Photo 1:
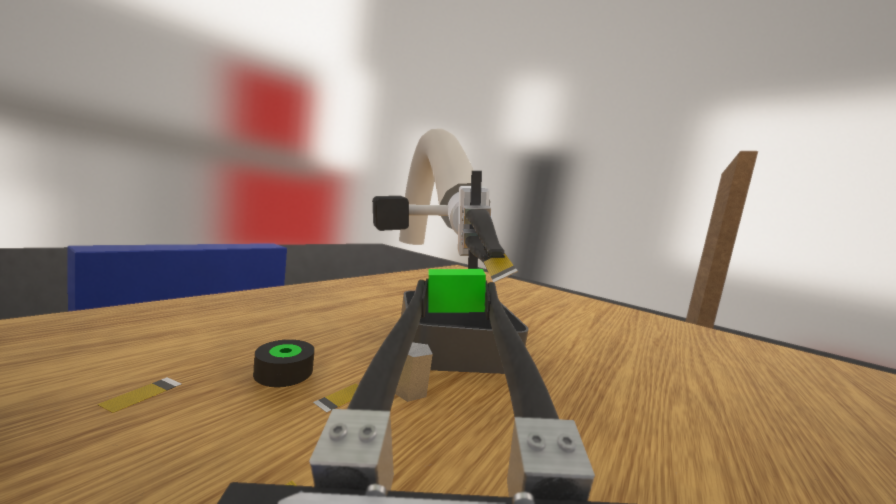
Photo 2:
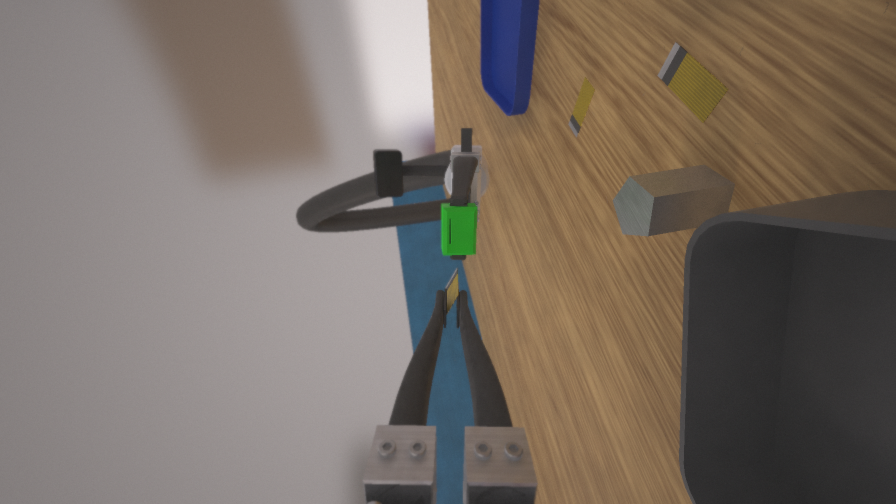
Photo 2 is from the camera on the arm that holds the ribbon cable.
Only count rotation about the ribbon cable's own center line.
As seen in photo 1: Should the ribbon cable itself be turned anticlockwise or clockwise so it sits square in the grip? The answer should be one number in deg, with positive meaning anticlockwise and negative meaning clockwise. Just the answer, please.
-28
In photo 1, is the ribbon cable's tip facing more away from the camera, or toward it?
toward
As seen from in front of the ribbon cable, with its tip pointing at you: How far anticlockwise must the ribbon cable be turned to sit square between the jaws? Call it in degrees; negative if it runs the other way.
-28
